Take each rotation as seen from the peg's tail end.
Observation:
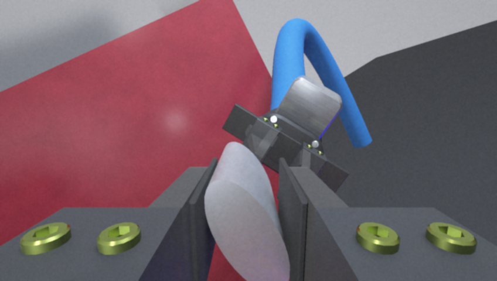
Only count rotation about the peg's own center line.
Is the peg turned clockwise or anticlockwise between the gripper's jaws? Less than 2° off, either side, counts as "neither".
Anticlockwise
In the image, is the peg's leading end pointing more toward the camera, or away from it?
Away
